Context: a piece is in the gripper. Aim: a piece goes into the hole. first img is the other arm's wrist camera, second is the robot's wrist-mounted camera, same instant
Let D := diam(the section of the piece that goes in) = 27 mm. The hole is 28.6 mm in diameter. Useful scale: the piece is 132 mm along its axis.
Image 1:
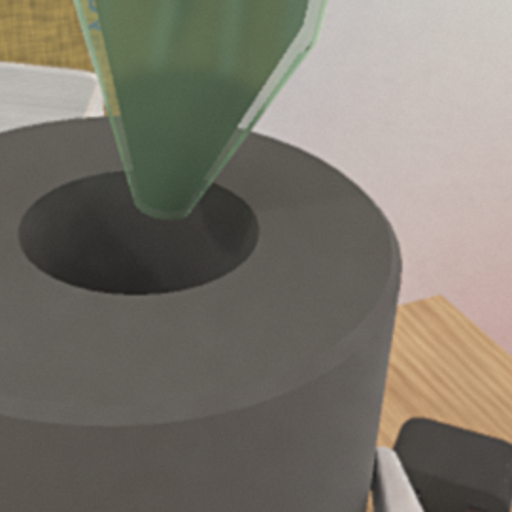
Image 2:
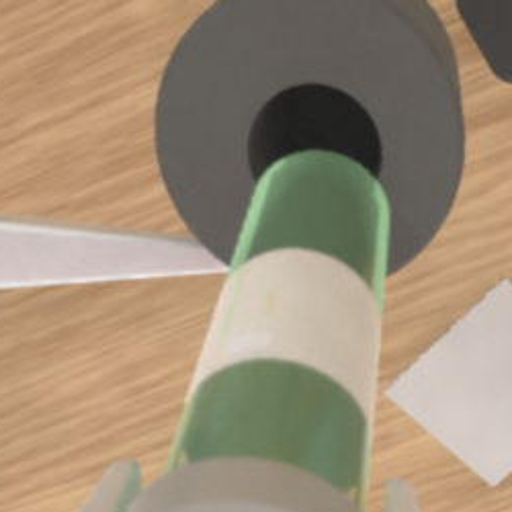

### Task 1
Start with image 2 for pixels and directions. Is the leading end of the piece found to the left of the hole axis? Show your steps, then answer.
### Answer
Tip at (330, 169), hole at (314, 154)
Gap along the axis ≈ 1.0 mm
Pushed straight in, it lands at (330, 168)
Its miss has a component of 15.2 px to the right
Scale that way ≈ 4.71 px/mm
Offset = 15.2 / 4.71 = 3.2 mm
Answer: no

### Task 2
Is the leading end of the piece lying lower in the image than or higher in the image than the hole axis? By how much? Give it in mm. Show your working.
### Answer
Tip at (330, 169), hole at (314, 154)
Gap along the axis ≈ 1.0 mm
Pushed straight in, it lands at (330, 168)
Its miss has a component of 13.8 px toward the bottom of the picture
Scale that way ≈ 4.83 px/mm
Offset = 13.8 / 4.83 = 2.9 mm
Answer: lower, 2.9 mm

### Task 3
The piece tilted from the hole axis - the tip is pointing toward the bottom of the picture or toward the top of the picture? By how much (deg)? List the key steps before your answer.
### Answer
Tip at (330, 169)
50 mm back along its center line: (307, 280)
If it were straight, that would be at (304, 229)
The difference has a component of 52.1 px toward the bottom of the picture
At about 5.67 px/mm, that's 52.1 / 5.67 = 9.2 mm
Its back end leans asin(9.2 / 50) = 11° that way, so its tip points toward the top of the picture
Answer: up, 11 degrees
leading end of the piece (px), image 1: (162, 205)
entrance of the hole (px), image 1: (140, 227)
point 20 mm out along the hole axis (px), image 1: (131, 62)
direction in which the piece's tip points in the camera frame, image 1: [-0.23, 0.73, 0.64]
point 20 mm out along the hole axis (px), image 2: (304, 174)
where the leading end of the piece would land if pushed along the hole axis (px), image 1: (162, 212)

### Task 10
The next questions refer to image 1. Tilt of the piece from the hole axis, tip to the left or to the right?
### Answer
left

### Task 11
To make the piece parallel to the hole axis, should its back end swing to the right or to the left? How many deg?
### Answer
left, 11 degrees
